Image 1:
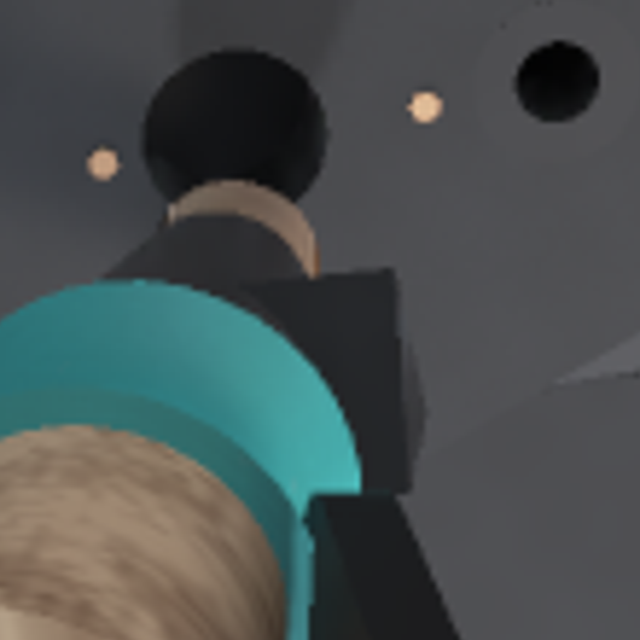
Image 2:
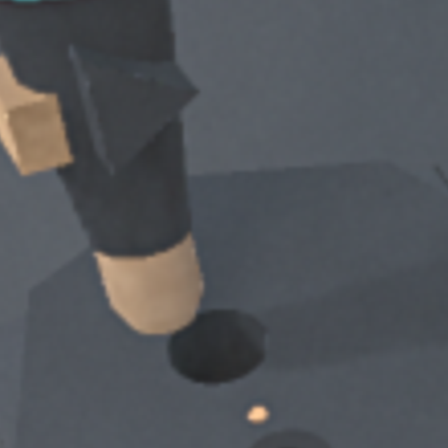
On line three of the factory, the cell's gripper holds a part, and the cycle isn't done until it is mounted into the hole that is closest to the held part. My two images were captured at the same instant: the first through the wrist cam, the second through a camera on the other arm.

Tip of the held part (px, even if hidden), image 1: (240, 247)
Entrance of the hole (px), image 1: (234, 139)
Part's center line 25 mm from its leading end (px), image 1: (191, 366)
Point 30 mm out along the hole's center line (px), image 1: (283, 285)
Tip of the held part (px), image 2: (163, 316)
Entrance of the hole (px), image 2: (218, 346)
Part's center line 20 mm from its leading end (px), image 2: (123, 169)
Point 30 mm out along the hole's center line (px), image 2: (166, 163)
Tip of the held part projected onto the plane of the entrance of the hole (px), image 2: (175, 355)
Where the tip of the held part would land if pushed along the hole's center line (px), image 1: (230, 214)
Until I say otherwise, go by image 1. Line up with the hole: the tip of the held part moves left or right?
Right
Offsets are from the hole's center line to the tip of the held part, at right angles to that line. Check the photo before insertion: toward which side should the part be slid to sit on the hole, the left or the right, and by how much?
The right, 1.9 mm
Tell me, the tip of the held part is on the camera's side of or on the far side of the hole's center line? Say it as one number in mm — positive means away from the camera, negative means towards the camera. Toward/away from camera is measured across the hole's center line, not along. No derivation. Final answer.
+5.2
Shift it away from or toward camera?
Toward
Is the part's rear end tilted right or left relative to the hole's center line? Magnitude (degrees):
12 degrees left
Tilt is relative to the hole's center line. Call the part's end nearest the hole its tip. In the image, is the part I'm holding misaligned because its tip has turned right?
Yes
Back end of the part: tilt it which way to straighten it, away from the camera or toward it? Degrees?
Away from the camera, 6°
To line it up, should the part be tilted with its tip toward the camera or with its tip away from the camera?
Tilt it 6° with its tip toward the camera.
